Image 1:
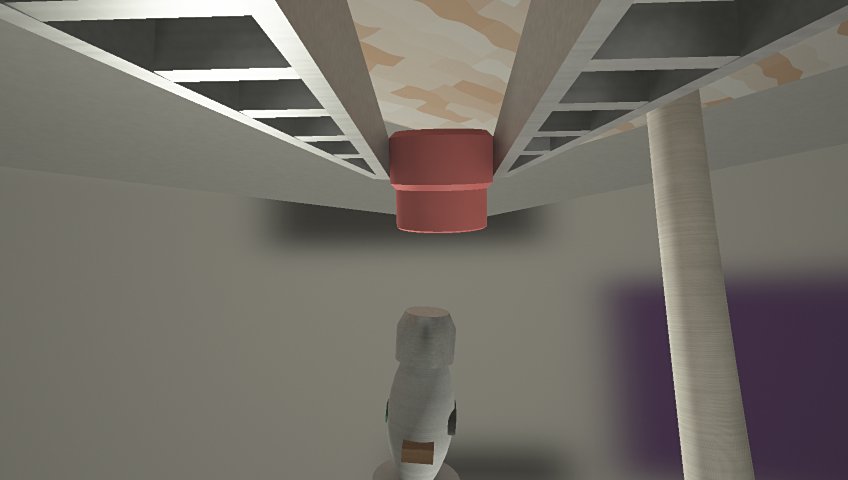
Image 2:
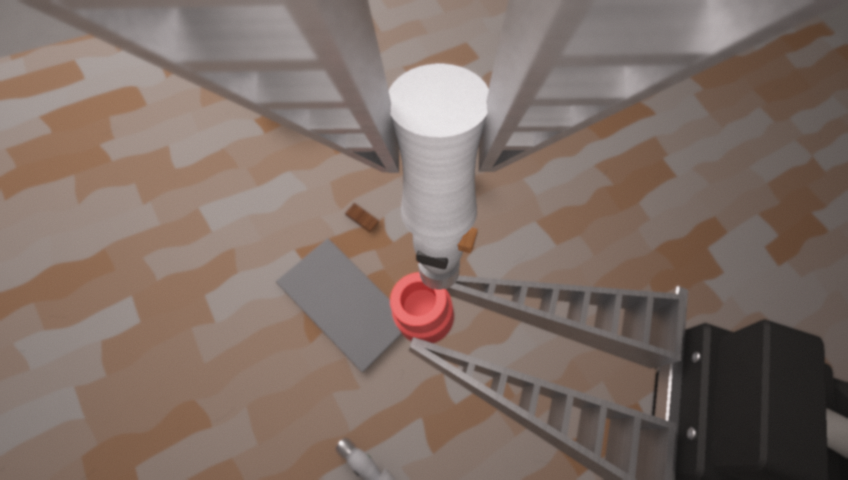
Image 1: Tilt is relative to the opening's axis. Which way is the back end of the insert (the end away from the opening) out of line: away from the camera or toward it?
Toward it

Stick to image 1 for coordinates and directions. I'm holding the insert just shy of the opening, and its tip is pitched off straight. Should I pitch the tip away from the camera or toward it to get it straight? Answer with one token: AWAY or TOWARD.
TOWARD

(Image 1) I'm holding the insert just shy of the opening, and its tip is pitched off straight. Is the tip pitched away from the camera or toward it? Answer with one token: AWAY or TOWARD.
AWAY

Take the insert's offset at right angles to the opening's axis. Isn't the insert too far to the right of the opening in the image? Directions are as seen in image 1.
No

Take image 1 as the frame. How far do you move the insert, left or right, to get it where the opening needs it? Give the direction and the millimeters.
4 mm right

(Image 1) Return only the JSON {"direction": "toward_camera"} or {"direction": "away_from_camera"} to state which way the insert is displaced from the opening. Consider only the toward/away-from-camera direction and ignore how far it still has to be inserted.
{"direction": "toward_camera"}

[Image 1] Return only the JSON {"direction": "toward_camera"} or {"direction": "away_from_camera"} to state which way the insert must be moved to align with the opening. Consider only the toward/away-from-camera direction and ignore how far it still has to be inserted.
{"direction": "away_from_camera"}

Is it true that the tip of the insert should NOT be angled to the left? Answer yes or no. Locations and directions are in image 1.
no

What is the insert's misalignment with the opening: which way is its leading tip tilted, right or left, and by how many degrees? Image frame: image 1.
Right, 5 degrees
